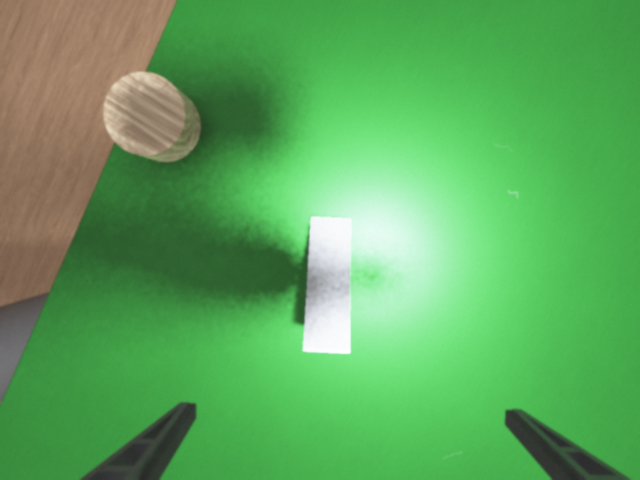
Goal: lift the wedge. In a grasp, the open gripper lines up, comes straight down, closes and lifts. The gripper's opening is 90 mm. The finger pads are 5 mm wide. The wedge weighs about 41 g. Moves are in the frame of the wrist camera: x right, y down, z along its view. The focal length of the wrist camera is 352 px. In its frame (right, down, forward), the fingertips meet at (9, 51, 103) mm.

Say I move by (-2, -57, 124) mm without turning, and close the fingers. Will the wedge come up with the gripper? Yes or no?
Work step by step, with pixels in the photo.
Open fingertips: (260, 228) and (399, 231)
Their height above the table: 7 mm
Way in: clear.
The fingers overlap it by 2 mm from their tips.
Width at the pads: 25 mm
Once gripped, the pads press on it head-on.
Weight: about 41 g
Center of mass: (327, 294), 39 mm horizontally from the middle of where it's gripped
The pads can hold that.
Answer: Yes

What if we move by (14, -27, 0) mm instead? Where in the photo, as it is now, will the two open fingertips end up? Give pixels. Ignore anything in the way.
(243, 319) and (551, 325)

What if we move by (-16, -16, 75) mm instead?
(217, 306) and (395, 310)

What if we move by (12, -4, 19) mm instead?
(250, 371) and (508, 376)

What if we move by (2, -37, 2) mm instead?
(204, 283) and (504, 289)
